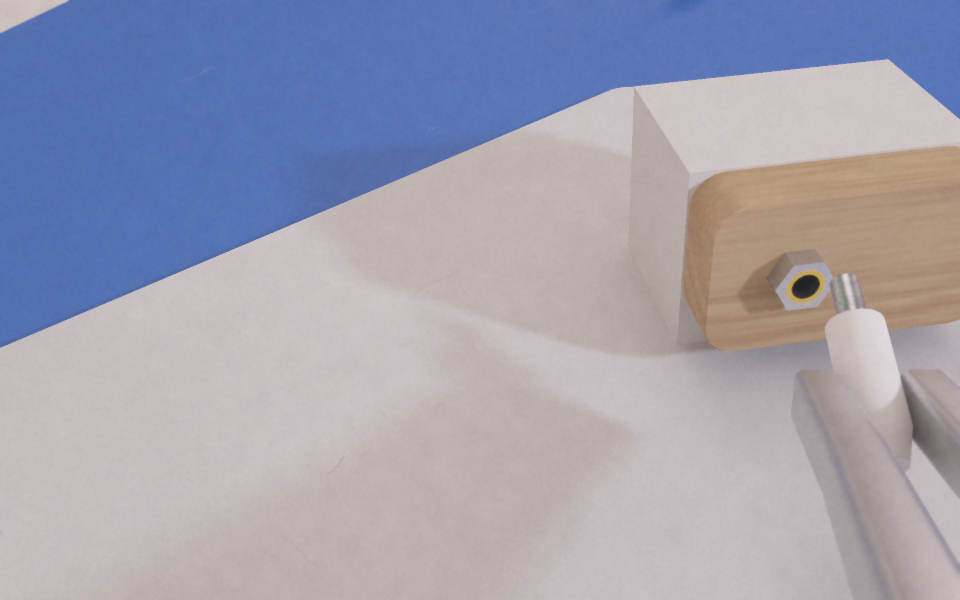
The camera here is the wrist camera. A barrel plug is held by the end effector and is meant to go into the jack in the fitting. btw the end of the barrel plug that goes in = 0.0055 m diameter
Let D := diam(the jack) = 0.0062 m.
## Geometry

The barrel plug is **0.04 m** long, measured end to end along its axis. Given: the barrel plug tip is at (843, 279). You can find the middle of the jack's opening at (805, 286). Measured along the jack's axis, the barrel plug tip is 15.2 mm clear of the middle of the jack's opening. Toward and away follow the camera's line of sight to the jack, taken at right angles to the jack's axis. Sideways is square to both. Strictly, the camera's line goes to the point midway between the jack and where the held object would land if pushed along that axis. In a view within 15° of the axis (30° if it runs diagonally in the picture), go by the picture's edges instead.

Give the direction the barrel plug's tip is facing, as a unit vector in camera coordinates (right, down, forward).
[0.02, -0.80, 0.60]
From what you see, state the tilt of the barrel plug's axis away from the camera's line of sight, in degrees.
54
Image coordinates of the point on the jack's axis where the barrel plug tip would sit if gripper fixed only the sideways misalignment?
(835, 329)
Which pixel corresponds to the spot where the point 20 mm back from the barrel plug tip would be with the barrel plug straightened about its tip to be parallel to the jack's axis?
(891, 342)
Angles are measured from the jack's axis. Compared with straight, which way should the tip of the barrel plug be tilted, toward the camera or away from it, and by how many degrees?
Away from the camera, 9°
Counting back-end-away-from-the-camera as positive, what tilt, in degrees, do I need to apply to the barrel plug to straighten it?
-9 degrees
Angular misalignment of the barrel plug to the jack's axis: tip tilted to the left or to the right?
right
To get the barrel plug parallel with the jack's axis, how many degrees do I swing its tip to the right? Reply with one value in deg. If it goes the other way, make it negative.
-18
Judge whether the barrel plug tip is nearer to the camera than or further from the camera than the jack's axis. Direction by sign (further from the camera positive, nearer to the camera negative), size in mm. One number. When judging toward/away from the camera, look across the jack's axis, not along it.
-10.3
